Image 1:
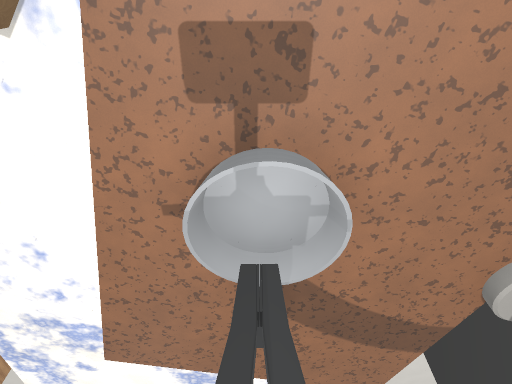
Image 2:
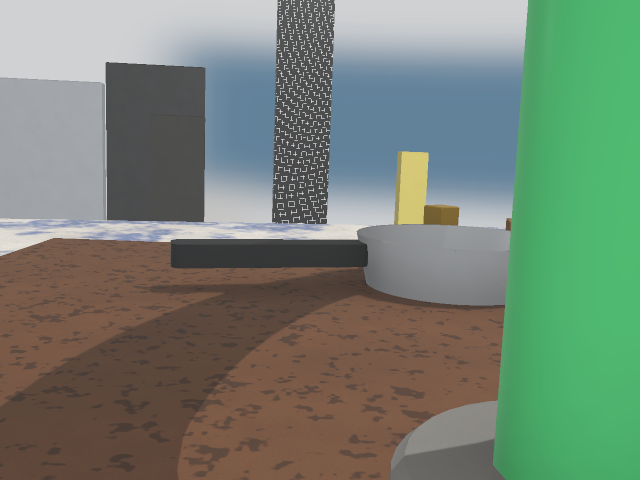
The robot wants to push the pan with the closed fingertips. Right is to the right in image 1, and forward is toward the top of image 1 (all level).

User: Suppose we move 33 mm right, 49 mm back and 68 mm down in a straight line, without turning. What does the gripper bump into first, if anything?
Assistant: Nothing
